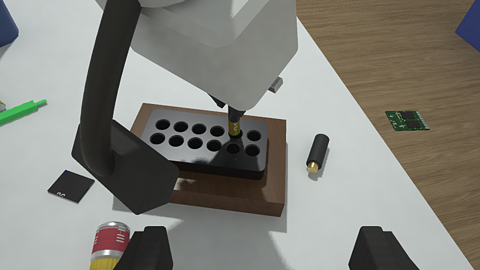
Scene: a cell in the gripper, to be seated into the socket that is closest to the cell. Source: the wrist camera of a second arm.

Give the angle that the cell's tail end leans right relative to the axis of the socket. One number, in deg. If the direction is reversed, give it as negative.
-3
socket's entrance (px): (235, 133)
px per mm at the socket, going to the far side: 0.8
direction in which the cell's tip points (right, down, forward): [-0.01, 0.67, 0.74]
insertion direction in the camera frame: [-0.05, 0.66, 0.75]
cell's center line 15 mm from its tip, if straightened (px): (234, 120)
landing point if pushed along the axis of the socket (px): (234, 132)
